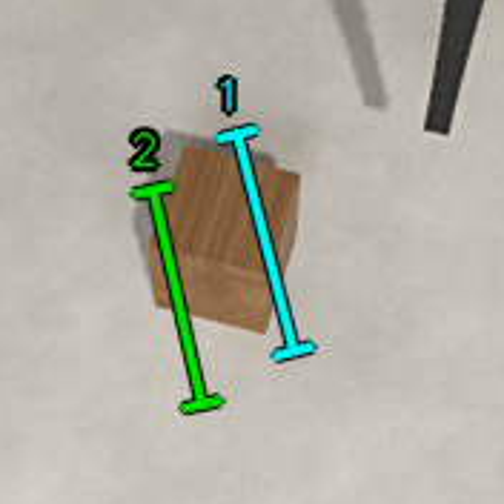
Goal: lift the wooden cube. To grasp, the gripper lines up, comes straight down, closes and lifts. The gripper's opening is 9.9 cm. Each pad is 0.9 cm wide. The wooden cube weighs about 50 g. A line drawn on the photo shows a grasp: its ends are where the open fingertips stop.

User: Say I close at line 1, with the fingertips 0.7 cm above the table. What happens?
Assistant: It slips out as the fingers close.
